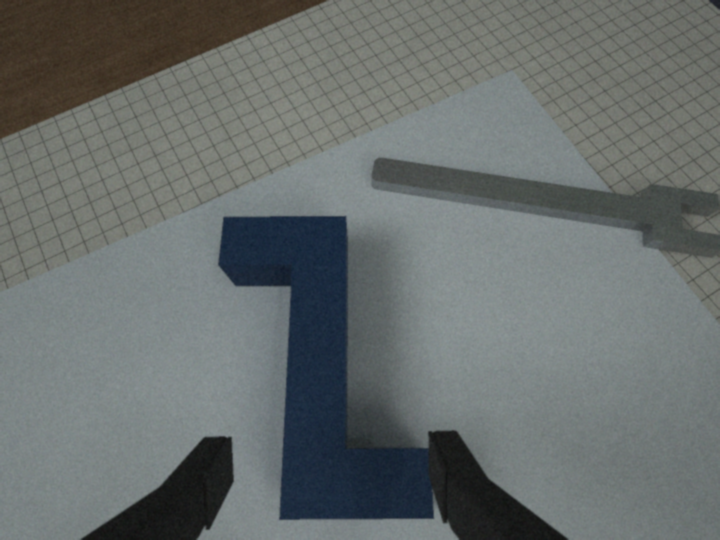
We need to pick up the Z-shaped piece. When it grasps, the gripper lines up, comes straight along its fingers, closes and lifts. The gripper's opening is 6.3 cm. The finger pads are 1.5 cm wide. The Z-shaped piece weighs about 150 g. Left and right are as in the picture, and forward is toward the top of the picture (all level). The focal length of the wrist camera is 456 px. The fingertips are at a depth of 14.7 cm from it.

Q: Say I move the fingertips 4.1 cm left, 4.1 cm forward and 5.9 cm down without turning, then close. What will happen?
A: A finger hits the Z-shaped piece on the way in.
